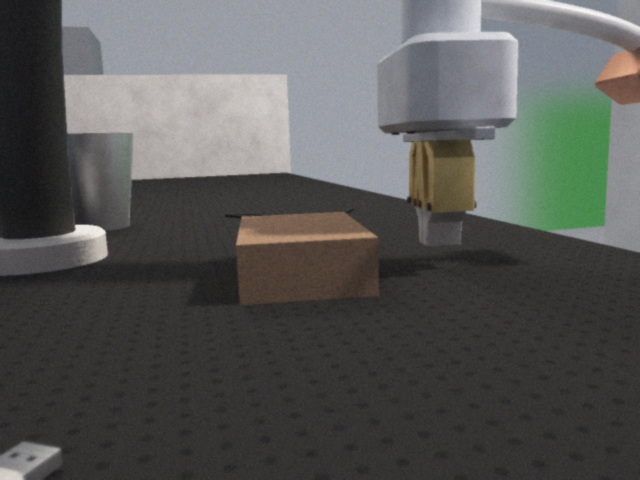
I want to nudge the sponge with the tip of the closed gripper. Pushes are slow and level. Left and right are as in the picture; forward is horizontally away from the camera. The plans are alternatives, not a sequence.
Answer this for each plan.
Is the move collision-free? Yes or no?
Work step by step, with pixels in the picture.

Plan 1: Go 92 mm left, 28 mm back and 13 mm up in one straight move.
Path of the gripper's tip: (439, 242) to (284, 235)
Height above the table: 15 mm to 28 mm
After 42 mm, a finger hits the sponge at (359, 240).
Answer: No

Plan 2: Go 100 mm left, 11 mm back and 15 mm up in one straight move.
Path of the gripper's tip: (439, 242) to (273, 227)
Height above the table: 15 mm to 30 mm
After 40 mm, a finger hits the sponge at (358, 237).
Answer: No
